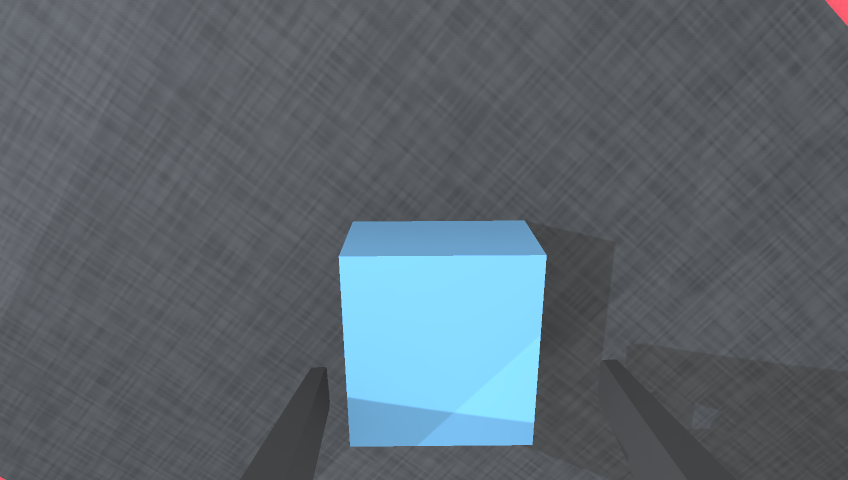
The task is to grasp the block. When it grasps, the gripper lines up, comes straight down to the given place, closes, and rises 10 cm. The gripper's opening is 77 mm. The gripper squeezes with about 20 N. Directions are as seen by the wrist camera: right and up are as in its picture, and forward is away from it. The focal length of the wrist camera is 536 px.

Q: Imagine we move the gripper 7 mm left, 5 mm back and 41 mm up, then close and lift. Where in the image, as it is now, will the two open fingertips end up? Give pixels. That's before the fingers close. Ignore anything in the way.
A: [299, 242] and [579, 235]

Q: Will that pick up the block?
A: Yes.
